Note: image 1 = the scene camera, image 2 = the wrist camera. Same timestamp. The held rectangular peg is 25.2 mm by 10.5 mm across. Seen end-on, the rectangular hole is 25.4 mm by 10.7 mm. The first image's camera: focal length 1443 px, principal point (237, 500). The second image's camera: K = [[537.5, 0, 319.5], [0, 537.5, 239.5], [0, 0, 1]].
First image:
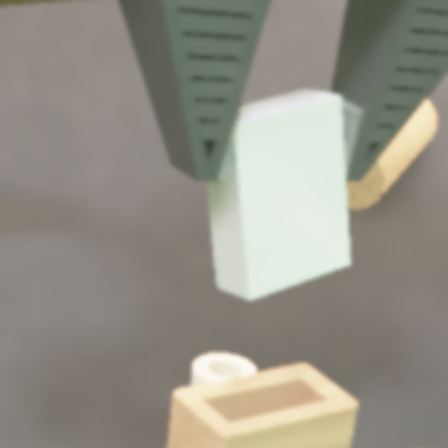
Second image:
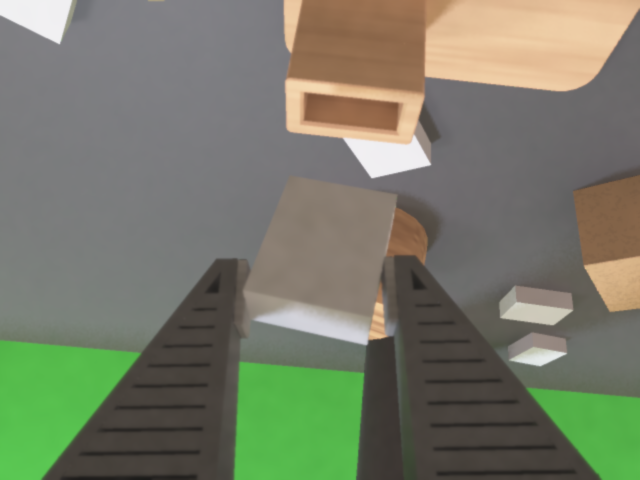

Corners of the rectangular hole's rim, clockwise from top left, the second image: (303, 94), (403, 105), (396, 133), (303, 123)
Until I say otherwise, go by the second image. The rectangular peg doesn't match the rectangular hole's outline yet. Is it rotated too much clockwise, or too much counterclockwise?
It's rotated too much counterclockwise.
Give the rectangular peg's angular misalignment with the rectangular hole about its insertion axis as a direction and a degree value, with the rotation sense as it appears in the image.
anticlockwise 3.2 deg
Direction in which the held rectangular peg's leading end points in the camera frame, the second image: [0.24, -0.74, 0.62]
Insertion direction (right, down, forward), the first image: [-0.12, 0.84, 0.53]
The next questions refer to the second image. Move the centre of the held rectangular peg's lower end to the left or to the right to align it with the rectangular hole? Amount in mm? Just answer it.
0 mm
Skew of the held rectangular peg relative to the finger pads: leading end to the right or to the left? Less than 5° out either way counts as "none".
Right
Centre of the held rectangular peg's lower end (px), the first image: (284, 275)
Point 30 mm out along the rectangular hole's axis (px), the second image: (340, 210)
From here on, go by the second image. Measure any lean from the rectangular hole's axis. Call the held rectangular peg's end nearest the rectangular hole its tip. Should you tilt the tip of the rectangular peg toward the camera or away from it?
toward
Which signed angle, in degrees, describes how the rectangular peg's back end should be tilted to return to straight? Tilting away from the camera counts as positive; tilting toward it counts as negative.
+9.9°
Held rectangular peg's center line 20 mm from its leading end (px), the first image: (276, 176)
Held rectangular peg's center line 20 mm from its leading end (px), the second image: (321, 266)
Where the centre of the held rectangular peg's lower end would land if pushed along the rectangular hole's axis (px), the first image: (266, 396)
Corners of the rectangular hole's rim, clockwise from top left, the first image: (201, 396), (300, 374), (330, 397), (230, 420)
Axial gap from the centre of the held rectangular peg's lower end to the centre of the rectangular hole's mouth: 27 mm
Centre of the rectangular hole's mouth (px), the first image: (266, 396)
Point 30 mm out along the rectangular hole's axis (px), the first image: (286, 262)
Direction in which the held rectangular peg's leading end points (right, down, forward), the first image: [0.09, 0.87, 0.48]
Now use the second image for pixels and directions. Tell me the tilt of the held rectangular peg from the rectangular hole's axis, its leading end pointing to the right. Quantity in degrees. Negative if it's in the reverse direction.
7.6
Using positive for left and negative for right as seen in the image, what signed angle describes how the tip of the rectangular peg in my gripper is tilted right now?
-7.6°
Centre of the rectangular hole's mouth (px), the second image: (351, 114)
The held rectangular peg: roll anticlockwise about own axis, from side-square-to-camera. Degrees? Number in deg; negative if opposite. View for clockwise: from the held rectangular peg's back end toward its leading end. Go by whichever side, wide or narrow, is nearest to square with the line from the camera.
9.2
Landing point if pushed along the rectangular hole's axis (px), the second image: (351, 114)
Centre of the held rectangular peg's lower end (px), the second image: (341, 200)
